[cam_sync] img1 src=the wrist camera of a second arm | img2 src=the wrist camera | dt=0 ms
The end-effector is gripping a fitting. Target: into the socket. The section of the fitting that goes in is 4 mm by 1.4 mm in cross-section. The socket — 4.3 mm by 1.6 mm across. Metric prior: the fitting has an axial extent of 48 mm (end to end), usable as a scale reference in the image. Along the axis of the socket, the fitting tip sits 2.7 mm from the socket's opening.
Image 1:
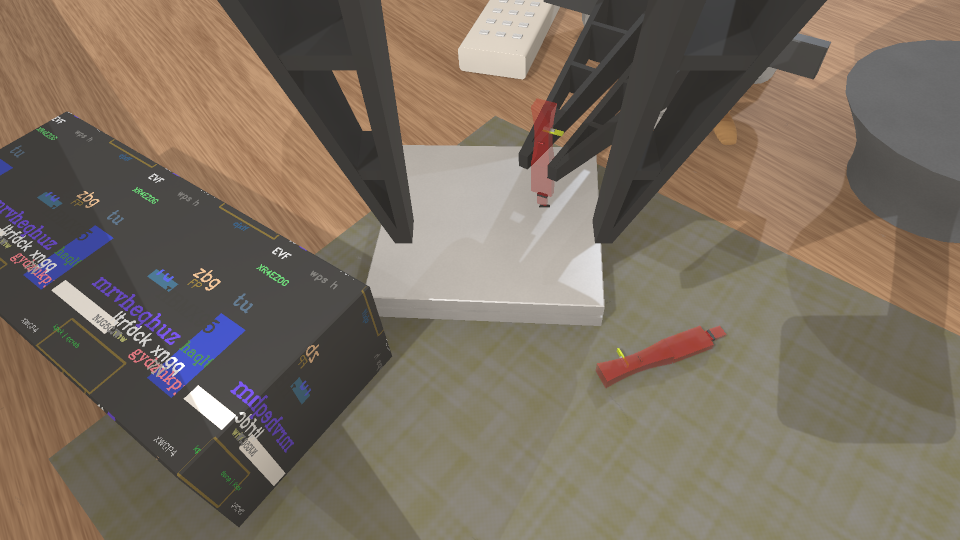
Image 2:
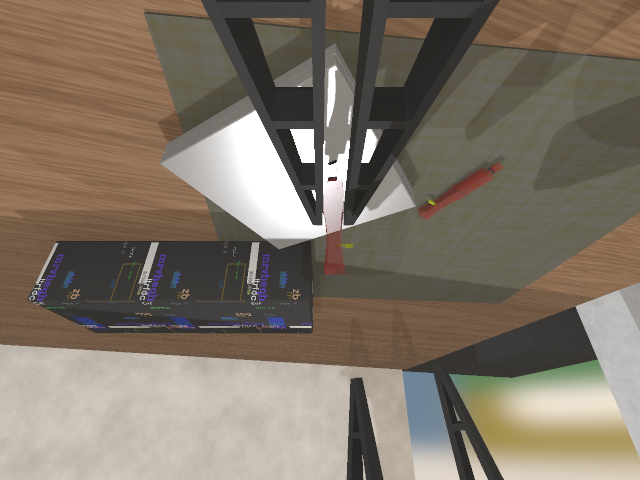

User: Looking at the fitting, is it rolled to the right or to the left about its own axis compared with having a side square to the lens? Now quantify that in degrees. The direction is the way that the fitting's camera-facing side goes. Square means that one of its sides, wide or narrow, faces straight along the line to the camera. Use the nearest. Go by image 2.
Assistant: Hard to tell from this view: probably between 33° left and 2° right. I'd look again from closer, or from another side.

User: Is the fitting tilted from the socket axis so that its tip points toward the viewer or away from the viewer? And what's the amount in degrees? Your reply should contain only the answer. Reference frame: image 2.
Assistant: toward, 2°

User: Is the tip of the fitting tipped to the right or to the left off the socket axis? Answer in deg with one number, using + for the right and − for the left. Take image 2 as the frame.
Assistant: 0

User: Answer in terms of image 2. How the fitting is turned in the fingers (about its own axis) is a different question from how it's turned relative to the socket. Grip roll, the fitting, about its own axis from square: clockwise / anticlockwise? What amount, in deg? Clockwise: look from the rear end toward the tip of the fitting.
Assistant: Hard to tell from this view: probably between 14° clockwise and 17° anticlockwise. I'd look again from closer, or from another side.

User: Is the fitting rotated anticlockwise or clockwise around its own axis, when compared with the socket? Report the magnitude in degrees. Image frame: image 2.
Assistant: Can't tell exactly from this view: somewhere between 30° clockwise and 1° anticlockwise. I'd look again from closer, or from another side.
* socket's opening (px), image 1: [544, 206]
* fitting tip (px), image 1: [542, 203]
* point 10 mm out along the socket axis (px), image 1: [545, 187]
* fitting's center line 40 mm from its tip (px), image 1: [543, 123]
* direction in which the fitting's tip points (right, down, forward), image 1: [0.07, 0.60, 0.79]
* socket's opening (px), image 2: [332, 162]
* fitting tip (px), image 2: [332, 170]
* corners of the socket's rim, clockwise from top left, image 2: [327, 163], [335, 159], [337, 162], [329, 165]
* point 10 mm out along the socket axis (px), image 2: [332, 180]
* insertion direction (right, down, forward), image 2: [0.00, -0.85, 0.53]
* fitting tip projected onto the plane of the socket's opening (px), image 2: [332, 165]
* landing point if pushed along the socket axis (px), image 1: [542, 208]
